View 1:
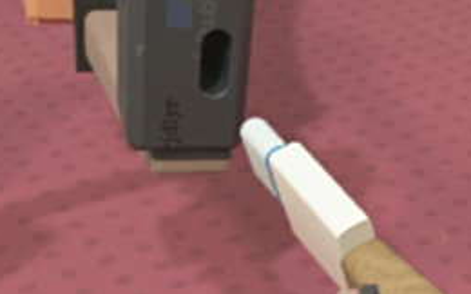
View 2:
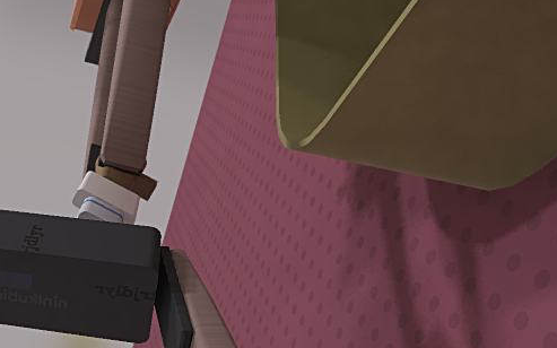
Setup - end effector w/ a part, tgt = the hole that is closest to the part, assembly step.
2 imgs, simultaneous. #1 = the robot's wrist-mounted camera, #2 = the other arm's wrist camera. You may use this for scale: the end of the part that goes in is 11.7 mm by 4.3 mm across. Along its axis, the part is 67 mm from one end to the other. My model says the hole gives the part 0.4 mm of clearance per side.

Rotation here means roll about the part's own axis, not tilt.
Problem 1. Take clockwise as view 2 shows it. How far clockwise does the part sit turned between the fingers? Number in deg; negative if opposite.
+4
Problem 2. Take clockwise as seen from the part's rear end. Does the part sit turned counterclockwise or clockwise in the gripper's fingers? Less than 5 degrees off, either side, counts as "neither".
neither
